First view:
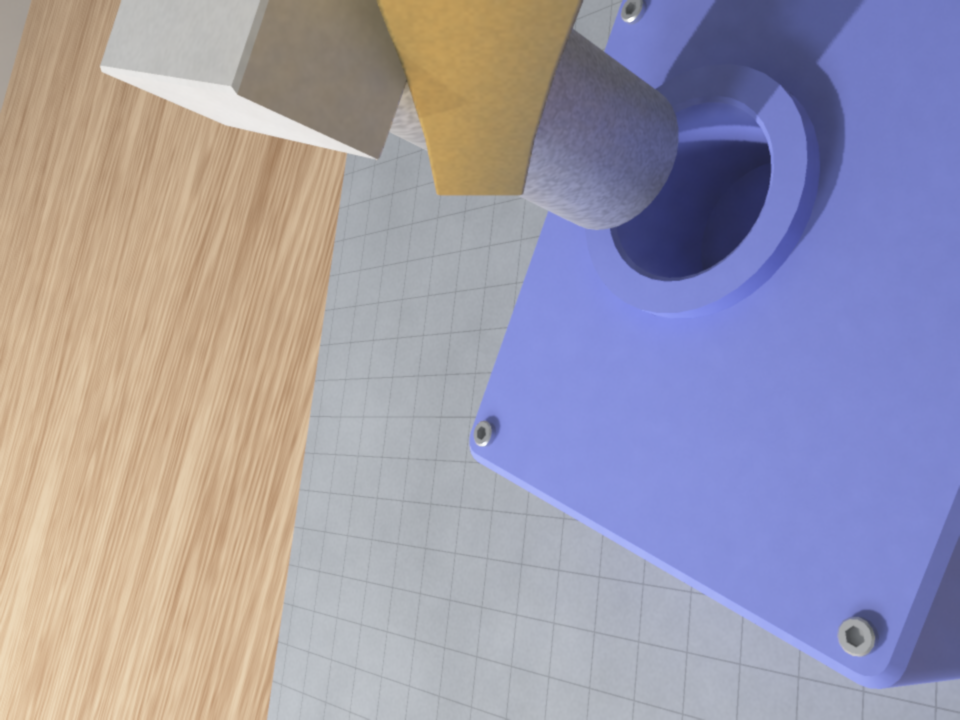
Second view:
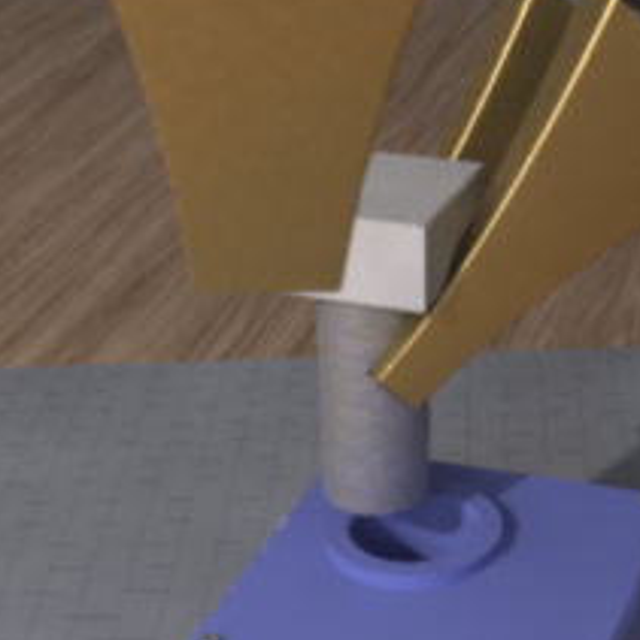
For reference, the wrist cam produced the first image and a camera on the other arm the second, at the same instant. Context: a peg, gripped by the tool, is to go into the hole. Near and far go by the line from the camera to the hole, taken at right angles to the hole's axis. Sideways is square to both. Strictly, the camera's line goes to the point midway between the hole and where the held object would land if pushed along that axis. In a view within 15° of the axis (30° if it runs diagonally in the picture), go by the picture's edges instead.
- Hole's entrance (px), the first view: (684, 188)
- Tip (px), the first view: (613, 157)
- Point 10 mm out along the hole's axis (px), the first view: (644, 165)
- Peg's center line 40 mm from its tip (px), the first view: (415, 37)
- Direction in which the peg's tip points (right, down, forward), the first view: [0.69, 0.20, 0.70]
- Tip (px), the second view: (375, 486)
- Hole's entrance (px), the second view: (413, 525)
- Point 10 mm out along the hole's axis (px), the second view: (411, 485)
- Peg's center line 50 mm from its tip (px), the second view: (372, 268)
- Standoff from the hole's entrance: 7.6 mm
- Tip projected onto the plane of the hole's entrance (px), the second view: (377, 516)
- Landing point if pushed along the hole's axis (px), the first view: (643, 173)
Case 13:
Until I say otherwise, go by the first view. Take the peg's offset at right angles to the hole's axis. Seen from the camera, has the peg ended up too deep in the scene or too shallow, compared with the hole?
Too deep
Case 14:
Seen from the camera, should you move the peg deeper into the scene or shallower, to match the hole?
Shallower
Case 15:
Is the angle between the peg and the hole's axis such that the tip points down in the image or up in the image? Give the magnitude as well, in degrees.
Down, 1 degree
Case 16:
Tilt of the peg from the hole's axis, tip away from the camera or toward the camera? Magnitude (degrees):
Away, 1 degree
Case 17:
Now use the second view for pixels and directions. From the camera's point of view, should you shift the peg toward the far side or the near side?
The near side
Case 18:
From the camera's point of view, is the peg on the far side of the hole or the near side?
The far side
